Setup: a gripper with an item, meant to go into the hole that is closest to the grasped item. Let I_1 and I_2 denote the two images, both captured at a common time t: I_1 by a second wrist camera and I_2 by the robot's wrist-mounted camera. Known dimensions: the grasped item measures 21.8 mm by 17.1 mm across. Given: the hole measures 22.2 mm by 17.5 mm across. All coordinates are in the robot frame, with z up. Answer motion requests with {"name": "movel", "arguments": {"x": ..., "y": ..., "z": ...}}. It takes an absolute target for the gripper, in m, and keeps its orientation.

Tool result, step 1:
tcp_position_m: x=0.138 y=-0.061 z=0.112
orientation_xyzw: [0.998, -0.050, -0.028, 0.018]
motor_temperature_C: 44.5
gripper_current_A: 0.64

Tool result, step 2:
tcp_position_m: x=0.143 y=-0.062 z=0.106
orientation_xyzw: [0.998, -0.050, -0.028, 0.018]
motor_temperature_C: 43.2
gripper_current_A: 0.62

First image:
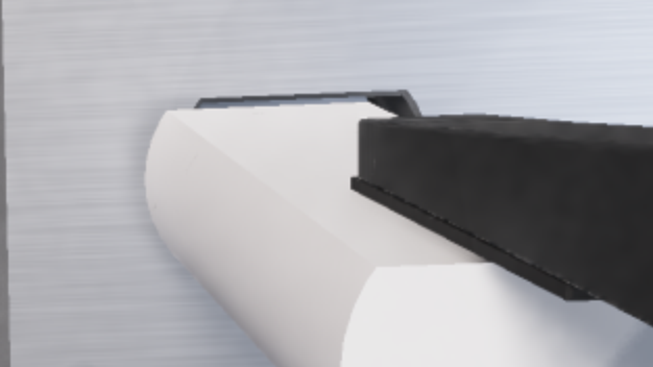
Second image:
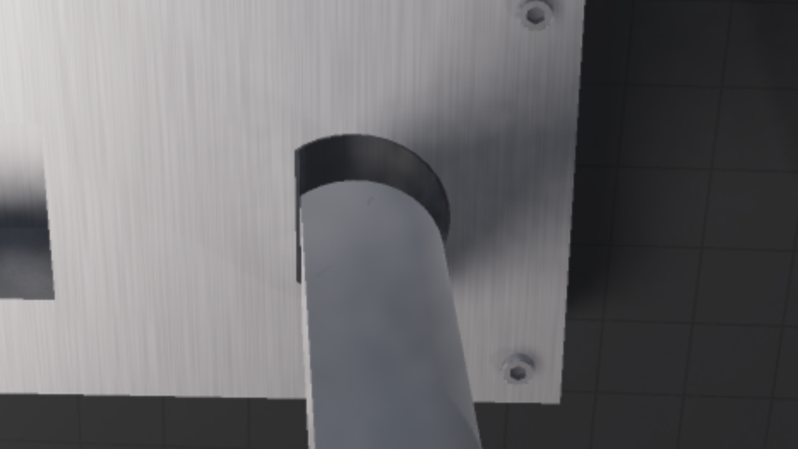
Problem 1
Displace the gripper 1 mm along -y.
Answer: {"name": "movel", "arguments": {"x": 0.143, "y": -0.063, "z": 0.106}}
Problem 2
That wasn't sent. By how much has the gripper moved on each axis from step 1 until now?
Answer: x=0.005 y=-0.001 z=-0.006
